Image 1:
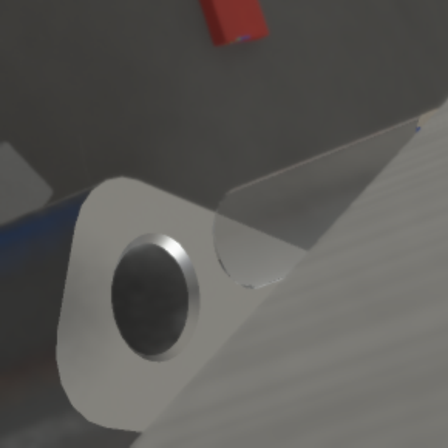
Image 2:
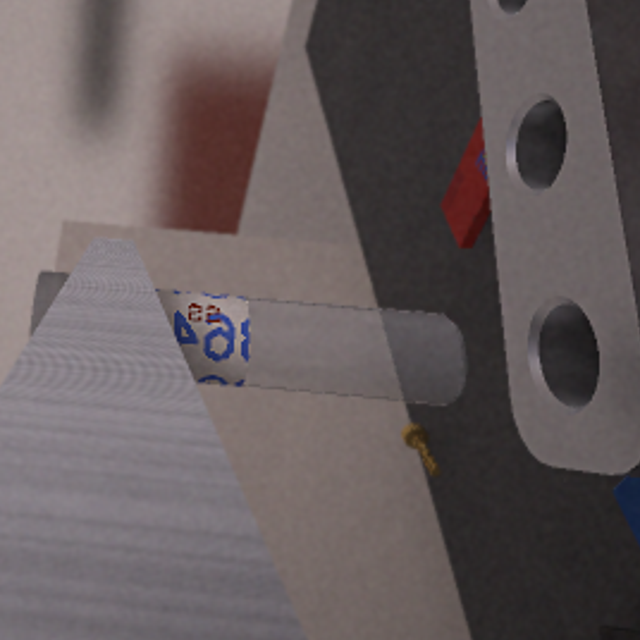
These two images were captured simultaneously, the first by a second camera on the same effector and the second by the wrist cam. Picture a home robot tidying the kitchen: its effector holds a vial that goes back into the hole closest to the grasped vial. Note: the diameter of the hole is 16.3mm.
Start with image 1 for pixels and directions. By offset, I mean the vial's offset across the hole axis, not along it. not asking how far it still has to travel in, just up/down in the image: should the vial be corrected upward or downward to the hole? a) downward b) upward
a

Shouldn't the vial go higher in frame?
No

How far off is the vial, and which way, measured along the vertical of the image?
3 mm toward the top

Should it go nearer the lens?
No

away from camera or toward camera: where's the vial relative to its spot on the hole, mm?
toward camera, 1 mm
